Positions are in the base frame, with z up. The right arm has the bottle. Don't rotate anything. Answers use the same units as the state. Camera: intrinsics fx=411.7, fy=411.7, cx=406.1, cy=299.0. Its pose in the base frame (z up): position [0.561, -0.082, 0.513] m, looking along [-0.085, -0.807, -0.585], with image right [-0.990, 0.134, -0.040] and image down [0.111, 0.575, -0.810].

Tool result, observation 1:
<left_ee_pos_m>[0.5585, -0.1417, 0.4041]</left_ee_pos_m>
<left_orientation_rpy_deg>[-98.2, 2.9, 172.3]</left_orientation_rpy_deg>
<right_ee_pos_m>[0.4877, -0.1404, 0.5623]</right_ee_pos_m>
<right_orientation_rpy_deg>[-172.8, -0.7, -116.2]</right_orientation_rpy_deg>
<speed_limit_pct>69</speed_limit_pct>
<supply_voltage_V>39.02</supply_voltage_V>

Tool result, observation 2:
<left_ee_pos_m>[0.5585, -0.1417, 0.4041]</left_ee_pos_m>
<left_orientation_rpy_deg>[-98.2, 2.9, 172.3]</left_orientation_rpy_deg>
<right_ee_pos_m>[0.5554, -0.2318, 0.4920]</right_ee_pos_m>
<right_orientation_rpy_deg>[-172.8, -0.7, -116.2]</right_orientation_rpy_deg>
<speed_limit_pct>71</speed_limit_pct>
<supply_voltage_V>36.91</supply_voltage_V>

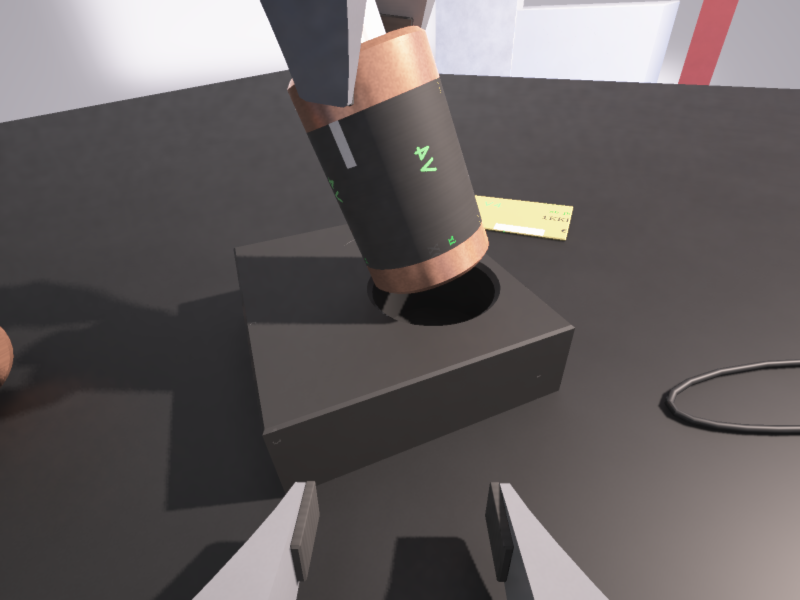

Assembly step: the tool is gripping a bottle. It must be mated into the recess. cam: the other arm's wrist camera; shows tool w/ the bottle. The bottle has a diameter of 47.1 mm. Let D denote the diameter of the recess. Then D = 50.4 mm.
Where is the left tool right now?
[0.5585, -0.1417, 0.4041]

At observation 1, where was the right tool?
[0.4877, -0.1404, 0.5623]

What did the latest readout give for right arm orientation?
[-172.8, -0.7, -116.2]
